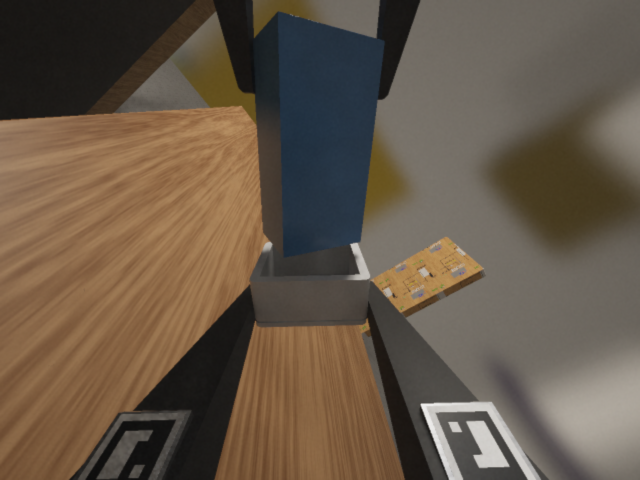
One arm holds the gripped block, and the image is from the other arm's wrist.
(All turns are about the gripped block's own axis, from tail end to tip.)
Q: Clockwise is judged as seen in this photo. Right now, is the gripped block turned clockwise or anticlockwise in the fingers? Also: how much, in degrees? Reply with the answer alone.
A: 27 degrees anticlockwise
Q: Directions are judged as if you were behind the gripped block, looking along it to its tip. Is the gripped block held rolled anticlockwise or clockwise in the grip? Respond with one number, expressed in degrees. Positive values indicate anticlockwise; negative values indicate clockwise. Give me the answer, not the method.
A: 27
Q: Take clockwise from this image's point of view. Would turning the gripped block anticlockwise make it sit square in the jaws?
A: No
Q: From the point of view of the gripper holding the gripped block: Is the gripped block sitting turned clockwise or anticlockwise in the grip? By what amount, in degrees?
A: 27 degrees anticlockwise
